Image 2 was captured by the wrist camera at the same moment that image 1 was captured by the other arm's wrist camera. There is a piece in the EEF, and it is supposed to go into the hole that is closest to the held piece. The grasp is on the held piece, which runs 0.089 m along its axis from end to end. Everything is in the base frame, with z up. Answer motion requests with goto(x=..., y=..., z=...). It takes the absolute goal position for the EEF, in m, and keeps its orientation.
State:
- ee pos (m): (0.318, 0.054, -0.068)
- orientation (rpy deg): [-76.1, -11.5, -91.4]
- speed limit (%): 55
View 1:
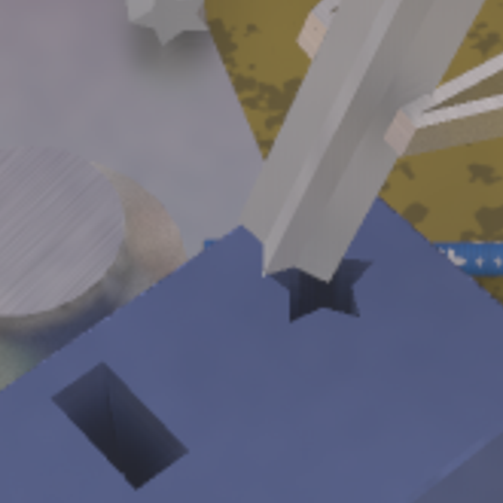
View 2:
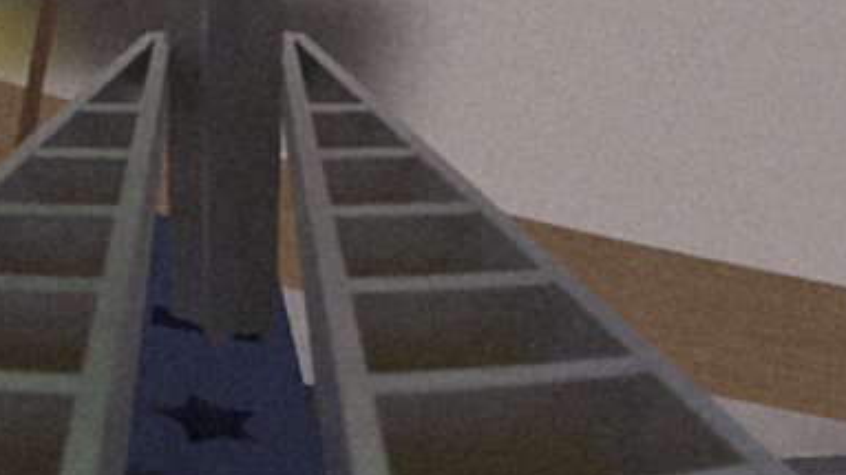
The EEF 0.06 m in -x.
goto(x=0.258, y=0.054, z=-0.068)
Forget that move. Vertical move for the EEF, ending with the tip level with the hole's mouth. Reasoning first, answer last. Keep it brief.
Now at (0.318, 0.054, -0.068)
Move by (0.000, 0.000, -0.015)
x: 0.318 + 0.000 = 0.318
y: 0.054 + 0.000 = 0.054
z: -0.068 - 0.015 = -0.083
So: goto(x=0.318, y=0.054, z=-0.083)
